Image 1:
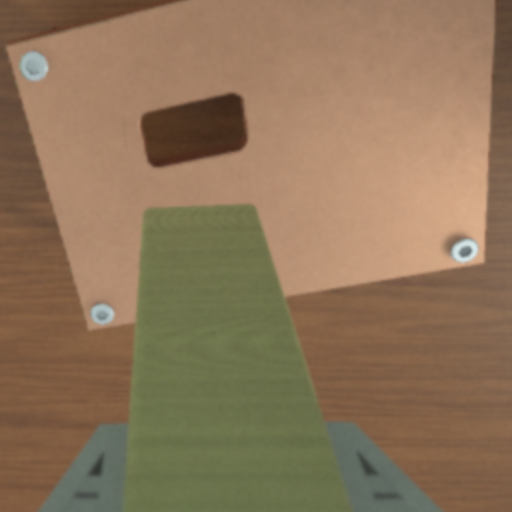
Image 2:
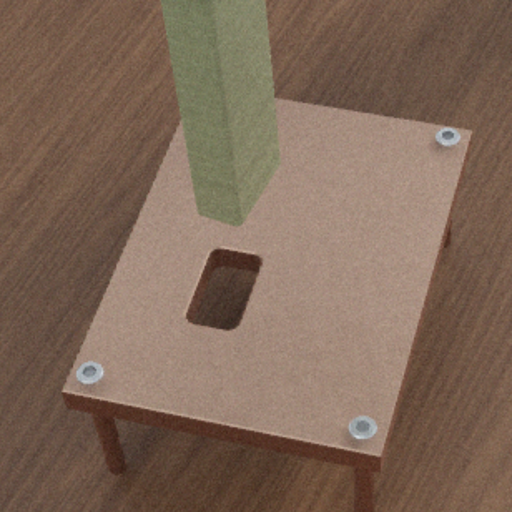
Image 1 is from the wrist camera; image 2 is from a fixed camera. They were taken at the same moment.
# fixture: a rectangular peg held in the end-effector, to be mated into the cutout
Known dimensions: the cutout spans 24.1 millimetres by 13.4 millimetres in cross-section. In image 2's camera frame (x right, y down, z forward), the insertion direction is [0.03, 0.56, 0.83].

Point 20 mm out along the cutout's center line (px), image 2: (216, 233)
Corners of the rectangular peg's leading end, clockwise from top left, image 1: (148, 211), (250, 207), (248, 248), (150, 252)
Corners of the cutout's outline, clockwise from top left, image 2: (212, 245), (264, 255), (236, 331), (182, 320)
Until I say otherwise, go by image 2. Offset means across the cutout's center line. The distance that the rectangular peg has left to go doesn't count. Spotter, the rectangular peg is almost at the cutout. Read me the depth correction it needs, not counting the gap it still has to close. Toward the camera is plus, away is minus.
-5 mm
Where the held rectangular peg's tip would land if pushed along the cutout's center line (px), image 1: (191, 166)
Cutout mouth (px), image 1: (193, 132)
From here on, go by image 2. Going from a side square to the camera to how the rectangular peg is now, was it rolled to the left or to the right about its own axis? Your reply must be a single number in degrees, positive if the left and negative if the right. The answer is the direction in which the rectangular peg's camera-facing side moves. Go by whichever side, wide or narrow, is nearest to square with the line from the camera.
32
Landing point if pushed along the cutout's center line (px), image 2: (253, 299)
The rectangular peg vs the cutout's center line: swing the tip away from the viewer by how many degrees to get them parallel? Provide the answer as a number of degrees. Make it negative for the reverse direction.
0
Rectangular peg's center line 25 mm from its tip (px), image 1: (205, 289)
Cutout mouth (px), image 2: (223, 287)
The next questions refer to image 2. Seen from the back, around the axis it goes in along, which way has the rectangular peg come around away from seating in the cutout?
Clockwise
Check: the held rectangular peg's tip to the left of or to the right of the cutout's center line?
Right
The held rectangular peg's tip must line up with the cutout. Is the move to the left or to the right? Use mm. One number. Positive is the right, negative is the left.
-7
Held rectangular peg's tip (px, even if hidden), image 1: (199, 230)
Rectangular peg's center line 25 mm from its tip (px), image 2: (229, 107)
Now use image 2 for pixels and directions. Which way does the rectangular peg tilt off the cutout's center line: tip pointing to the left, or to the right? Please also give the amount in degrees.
1 degree right
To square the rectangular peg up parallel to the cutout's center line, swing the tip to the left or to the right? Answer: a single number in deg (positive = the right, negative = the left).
-1
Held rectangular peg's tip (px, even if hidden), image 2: (240, 190)
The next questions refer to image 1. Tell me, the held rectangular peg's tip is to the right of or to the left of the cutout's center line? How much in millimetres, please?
1 mm left
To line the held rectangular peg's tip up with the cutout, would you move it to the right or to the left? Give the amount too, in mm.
1 mm right
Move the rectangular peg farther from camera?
No
